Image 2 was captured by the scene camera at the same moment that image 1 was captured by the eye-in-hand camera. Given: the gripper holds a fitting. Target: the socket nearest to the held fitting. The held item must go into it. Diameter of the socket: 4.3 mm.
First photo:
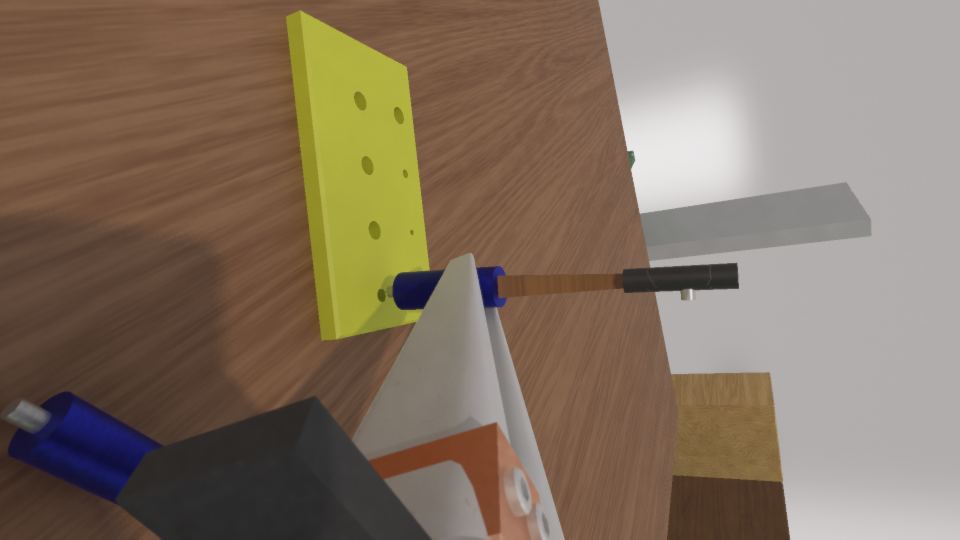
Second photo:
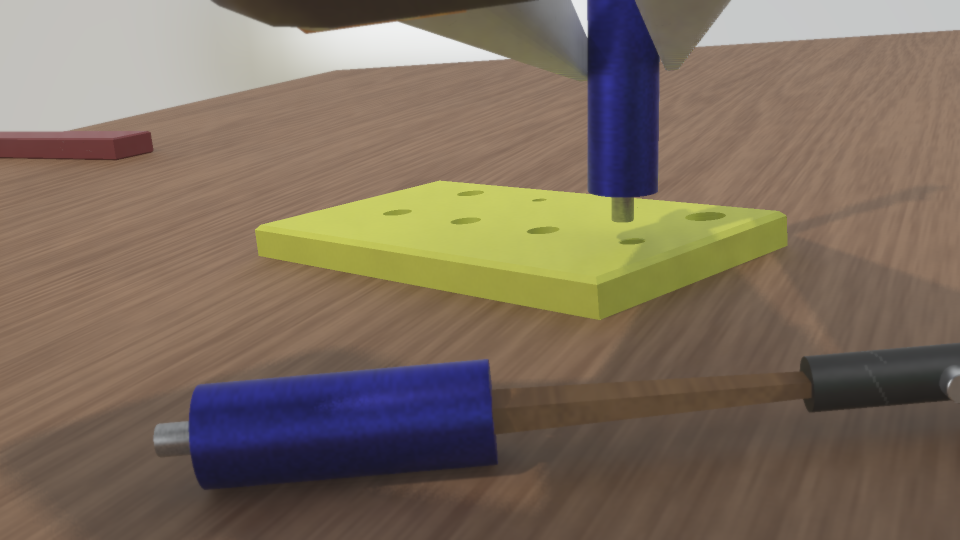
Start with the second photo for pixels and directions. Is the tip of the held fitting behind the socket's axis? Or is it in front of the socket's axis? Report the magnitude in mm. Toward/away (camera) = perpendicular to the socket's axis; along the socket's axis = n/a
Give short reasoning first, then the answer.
The second photo: tip at (622, 220), socket at (632, 241)
The first photo: tip at (389, 291), socket at (382, 295)
Let g be the gap along the axis, d the offset away from the second photo's camera, and s the offset to the right in the second photo
s ≈ -1.3 mm
In the second photo it looks 3.6 mm out along the axis: 0.97 g + 0.23 d = 3.6
In the first photo it looks -0.9 mm across the axis (down is positive): -0.66 d + 0.75 s = -0.9
Solving: g = 3.7 mm, d = -0.1 mm
Answer: in front, 0.1 mm
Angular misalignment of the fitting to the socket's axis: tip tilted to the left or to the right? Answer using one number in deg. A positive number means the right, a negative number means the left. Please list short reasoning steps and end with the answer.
Tip at (622, 220)
30 mm back along its center line: (623, 38)
If it were straight, that would be at (610, 39)
The difference has a component of 12.9 px to the right
At about 6.23 px/mm, that's 12.9 / 6.23 = 2.1 mm
Its rear end leans asin(2.1 / 30) = 4° that way, so its tip points to the left
Answer: -4
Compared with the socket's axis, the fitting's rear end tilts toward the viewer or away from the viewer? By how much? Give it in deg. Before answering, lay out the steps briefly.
If it were straight, the fitting would be seen about 78° from end-on
It's seen about 78° from end-on
Its rear end leans 78 - 78 = 0°
Answer: 0°
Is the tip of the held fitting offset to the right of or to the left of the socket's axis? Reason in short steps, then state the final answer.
Tip at (622, 220), socket at (632, 241)
Gap along the axis ≈ 3.8 mm
Pushed straight in, it lands at (624, 242)
Its miss has a component of 8.0 px to the left
Scale that way ≈ 5.97 px/mm
Offset = 8.0 / 5.97 = 1.3 mm
Answer: left
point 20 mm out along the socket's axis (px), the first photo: (435, 289)
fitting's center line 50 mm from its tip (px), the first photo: (542, 284)
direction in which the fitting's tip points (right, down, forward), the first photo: [-0.91, 0.05, 0.41]
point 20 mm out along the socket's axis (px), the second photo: (624, 123)
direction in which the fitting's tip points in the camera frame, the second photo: [0.02, 0.97, 0.25]
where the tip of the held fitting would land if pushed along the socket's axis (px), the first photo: (379, 292)
